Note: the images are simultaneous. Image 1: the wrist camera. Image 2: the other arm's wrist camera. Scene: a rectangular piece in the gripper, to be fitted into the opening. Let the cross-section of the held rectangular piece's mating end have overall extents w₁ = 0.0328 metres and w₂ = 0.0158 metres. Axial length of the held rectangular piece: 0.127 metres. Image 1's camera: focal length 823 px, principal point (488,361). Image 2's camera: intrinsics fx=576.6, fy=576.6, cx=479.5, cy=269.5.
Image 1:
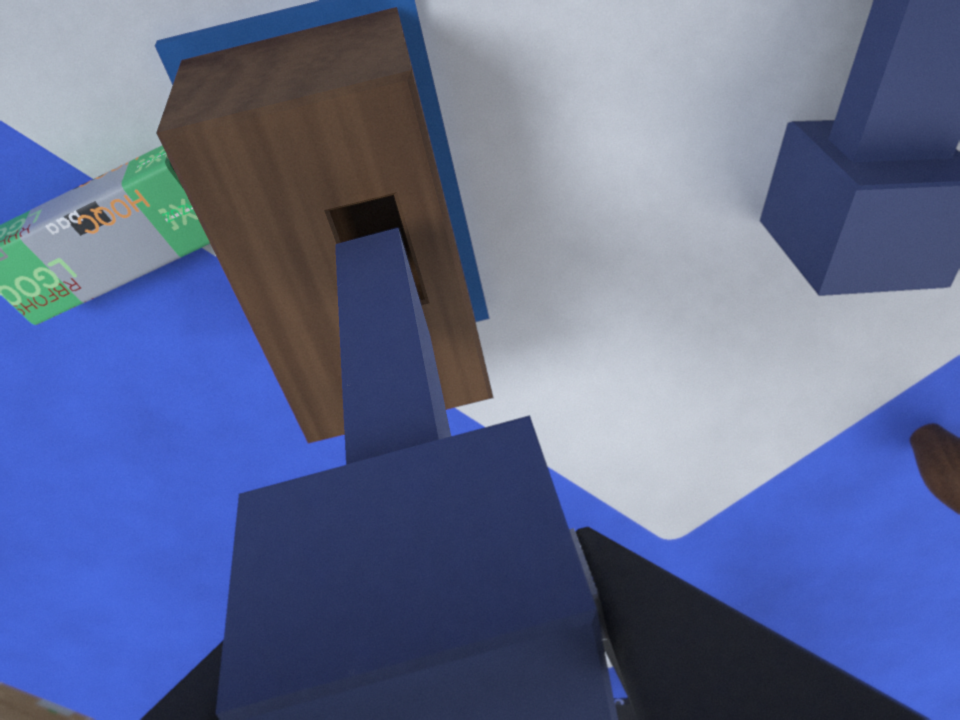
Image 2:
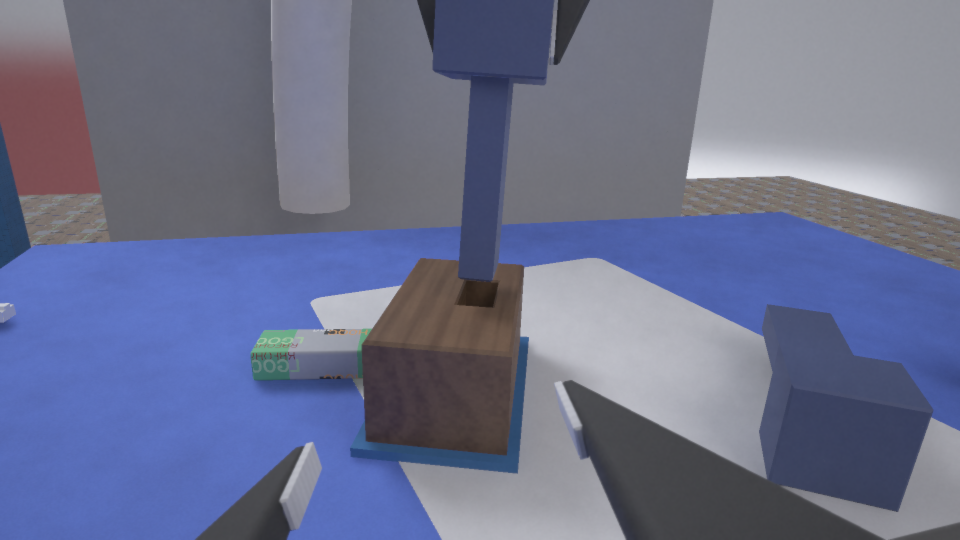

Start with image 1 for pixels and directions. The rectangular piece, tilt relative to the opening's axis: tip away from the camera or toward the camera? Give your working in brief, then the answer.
Tip at (384,289)
50 mm back along its center line: (401,409)
If it were straight, that would be at (398,425)
The difference has a component of 15.3 px toward the camera
At about 3.45 px/mm, that's 15.3 / 3.45 = 4.4 mm
Its back end leans asin(4.4 / 50) = 5° that way, so its tip points away from the camera
=> away
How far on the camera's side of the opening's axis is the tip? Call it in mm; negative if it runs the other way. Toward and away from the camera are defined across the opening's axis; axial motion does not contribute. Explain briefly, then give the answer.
Image 1: tip at (384,289), opening at (379,259)
Image 2: tip at (479,272), opening at (478,291)
Let g be the gap along the axis, d the offset away from image 1's camera, and s the offset to the right in image 1
s ≈ 0.4 mm
In image 1 it looks 7.9 mm out along the axis: 0.54 g + 0.84 d = 7.9
In image 2 it looks 9.6 mm out along the axis: 0.93 g - 0.36 d - 0.11 s = 9.6
Solving: g = 11.2 mm, d = 2.2 mm
=> -2.2
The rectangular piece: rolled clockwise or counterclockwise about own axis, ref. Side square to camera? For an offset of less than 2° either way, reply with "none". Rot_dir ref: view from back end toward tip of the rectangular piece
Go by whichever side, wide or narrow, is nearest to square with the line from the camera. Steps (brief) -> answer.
Across its tip, its midline runs from (359,296) to (409,283)
Square to the camera, that would run from (358,293) to (410,286)
So it's rolled about 9° counterclockwise
=> counterclockwise
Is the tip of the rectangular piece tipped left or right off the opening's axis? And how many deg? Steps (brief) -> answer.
Tip at (384,289)
50 mm back along its center line: (401,409)
If it were straight, that would be at (398,425)
The difference has a component of 4.2 px right
At about 4.82 px/mm, that's 4.2 / 4.82 = 0.9 mm
Its back end leans asin(0.9 / 50) = 1° that way, so its tip points left
=> left, 1°
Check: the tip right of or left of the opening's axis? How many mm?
right, 0.4 mm
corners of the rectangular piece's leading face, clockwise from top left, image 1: (341,245), (394,231), (424,330), (375,343)
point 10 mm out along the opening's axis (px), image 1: (381,280)
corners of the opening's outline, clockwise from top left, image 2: (466,278), (498,280), (492,306), (456,304)
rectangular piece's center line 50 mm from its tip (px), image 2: (487,166)
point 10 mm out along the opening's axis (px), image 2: (479,272)
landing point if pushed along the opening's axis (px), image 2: (478,293)
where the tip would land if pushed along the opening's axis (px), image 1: (382,265)
